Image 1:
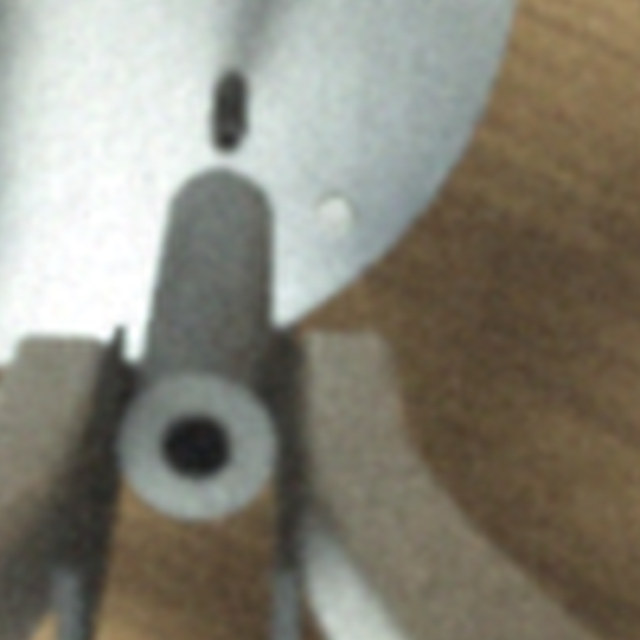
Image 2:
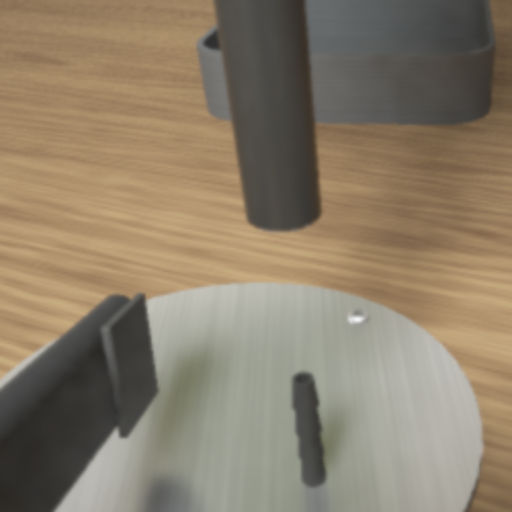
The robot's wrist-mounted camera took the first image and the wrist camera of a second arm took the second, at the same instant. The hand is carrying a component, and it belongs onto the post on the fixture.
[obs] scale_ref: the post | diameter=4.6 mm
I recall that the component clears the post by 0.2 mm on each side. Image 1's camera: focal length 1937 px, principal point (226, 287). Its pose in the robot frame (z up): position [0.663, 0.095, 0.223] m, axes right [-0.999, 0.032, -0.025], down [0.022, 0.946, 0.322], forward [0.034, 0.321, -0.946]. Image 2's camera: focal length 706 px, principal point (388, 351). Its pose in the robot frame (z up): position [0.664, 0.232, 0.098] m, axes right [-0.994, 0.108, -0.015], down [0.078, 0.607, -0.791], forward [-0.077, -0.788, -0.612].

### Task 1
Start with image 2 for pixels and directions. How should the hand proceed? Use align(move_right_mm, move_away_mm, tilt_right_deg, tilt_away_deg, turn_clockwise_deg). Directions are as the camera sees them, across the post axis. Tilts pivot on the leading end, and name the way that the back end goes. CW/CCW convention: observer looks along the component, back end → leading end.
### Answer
align(-0.1, 0.1, 0, 0, 0)
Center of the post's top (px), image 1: (226, 140)
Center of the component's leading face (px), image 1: (219, 219)
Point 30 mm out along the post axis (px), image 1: (218, 224)
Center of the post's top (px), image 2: (302, 378)
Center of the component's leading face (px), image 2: (284, 215)
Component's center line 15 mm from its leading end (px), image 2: (271, 102)
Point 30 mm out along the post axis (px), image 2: (282, 204)
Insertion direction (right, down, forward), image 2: [0.01, 0.79, 0.61]
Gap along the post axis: 28 mm
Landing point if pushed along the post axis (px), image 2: (303, 378)
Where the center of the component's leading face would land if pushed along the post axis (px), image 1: (227, 141)
